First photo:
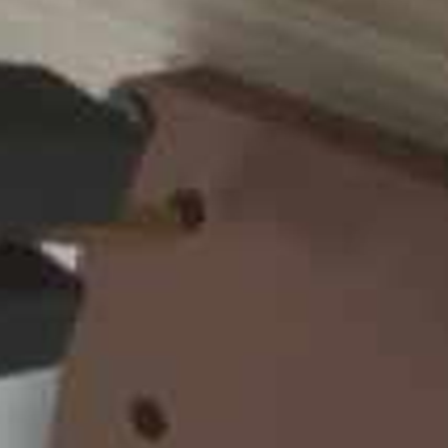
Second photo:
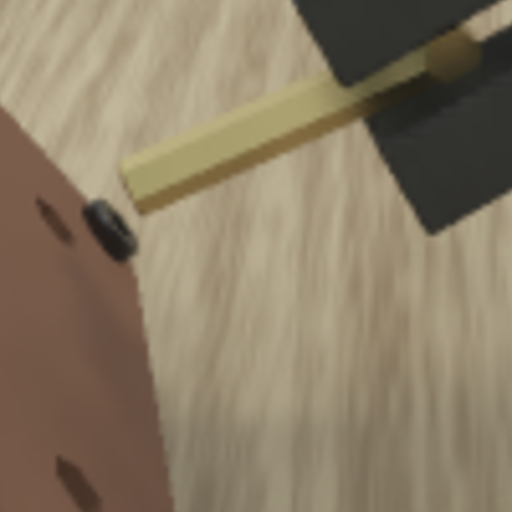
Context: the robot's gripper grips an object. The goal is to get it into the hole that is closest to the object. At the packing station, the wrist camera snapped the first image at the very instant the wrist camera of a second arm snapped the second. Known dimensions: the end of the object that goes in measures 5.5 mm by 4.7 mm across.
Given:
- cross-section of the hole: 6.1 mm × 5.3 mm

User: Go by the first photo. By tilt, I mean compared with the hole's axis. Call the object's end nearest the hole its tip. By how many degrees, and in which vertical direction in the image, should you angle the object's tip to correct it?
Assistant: 13° up
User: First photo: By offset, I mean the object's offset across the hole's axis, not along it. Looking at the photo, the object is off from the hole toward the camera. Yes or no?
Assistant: Yes
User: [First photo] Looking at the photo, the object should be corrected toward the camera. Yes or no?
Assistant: No
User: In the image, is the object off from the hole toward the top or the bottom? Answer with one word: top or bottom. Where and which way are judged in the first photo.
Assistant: bottom
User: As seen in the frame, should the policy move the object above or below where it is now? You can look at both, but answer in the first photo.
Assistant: Above
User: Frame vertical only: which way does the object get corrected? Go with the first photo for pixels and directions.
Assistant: Toward the top
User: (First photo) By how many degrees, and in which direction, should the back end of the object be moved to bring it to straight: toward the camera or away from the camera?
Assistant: 7°, away from the camera
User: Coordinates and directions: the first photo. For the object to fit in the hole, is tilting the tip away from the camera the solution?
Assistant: No
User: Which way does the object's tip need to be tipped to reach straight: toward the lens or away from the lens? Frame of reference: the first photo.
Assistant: Toward the lens, by 7°.
